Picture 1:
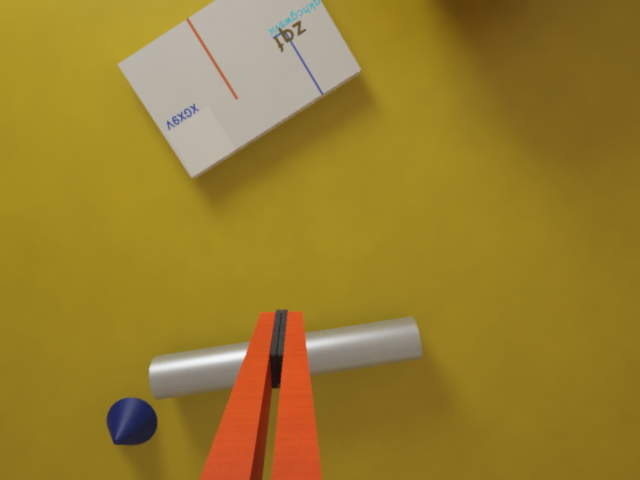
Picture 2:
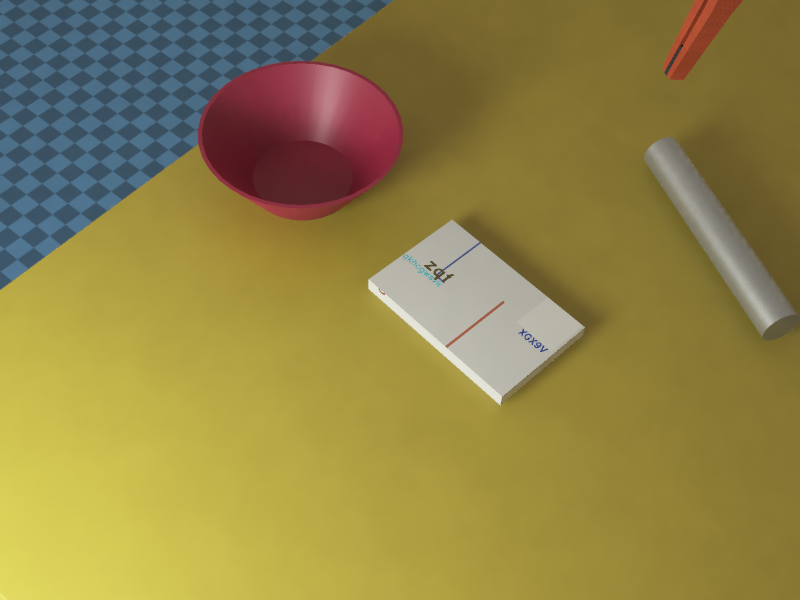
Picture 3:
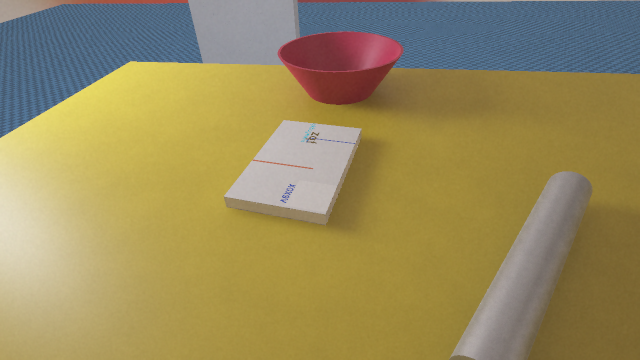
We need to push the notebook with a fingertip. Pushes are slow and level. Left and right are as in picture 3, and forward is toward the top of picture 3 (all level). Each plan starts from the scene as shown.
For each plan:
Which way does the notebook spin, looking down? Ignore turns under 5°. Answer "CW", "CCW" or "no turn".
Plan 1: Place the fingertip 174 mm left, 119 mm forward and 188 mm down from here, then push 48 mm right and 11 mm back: CW
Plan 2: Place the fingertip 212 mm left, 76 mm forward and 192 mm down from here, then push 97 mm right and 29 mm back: CCW
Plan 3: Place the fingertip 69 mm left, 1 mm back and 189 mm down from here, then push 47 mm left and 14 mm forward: CW
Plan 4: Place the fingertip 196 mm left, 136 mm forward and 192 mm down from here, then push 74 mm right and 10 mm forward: CW
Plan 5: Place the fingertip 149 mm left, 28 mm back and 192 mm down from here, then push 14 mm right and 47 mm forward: no turn
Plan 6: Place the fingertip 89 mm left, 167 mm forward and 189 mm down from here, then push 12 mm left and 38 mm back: no turn
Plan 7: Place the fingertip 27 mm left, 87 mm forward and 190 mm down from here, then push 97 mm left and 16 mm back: no turn
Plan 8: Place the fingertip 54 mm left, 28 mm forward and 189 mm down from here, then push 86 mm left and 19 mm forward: CW
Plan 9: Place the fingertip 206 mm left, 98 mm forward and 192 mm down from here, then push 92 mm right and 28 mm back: no turn
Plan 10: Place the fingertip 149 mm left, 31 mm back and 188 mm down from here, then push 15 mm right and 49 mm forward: no turn
